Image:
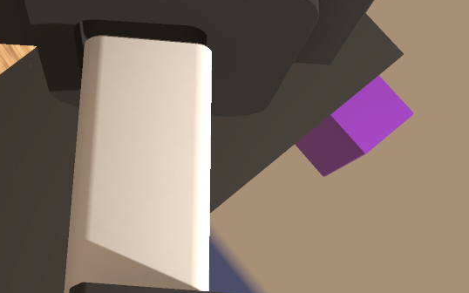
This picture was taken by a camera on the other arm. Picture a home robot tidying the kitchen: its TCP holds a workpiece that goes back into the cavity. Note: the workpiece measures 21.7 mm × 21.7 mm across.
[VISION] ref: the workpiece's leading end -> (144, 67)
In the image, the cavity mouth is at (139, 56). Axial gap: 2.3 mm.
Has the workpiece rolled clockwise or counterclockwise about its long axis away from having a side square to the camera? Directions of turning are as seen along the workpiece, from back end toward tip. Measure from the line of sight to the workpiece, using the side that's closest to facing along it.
clockwise

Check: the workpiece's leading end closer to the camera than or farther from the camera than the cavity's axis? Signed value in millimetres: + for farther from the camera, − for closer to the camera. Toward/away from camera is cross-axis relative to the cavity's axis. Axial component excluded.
-0.2

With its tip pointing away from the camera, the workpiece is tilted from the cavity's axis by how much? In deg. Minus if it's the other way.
-1

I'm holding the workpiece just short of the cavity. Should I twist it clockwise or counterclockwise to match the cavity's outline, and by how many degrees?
Counterclockwise, 3 degrees.

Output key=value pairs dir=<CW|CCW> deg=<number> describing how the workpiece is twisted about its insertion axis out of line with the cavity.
dir=CW deg=3

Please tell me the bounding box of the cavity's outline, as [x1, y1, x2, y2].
[71, 17, 210, 87]

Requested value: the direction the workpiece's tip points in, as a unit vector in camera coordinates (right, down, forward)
[0.04, -0.96, 0.29]

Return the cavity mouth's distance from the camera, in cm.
11.2 cm

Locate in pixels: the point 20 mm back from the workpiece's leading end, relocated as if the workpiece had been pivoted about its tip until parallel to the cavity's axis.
(138, 171)

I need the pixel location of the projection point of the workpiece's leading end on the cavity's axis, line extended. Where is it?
(138, 67)
